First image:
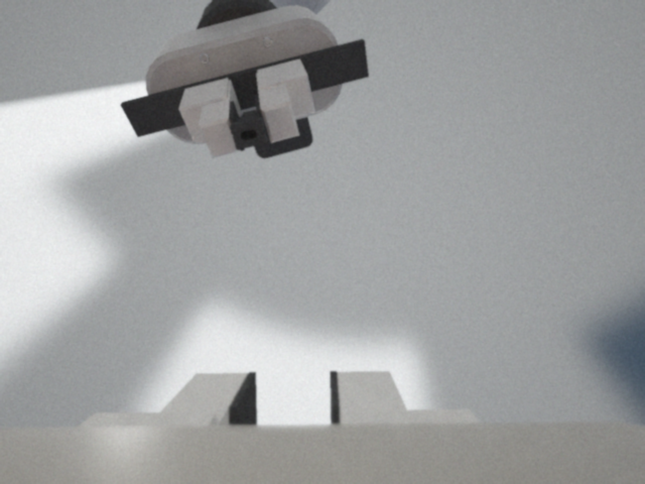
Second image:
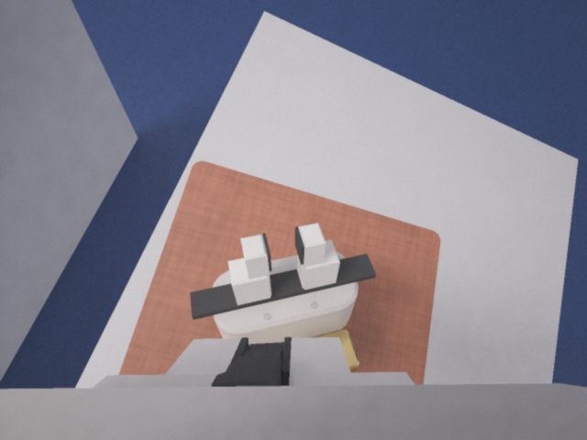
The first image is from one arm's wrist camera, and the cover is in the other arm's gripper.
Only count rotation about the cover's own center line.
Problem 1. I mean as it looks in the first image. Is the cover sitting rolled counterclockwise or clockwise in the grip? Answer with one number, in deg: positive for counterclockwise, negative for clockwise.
-2

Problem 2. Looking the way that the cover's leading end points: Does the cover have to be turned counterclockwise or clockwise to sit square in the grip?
clockwise

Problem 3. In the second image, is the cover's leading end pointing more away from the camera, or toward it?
away

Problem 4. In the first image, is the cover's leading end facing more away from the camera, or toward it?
toward
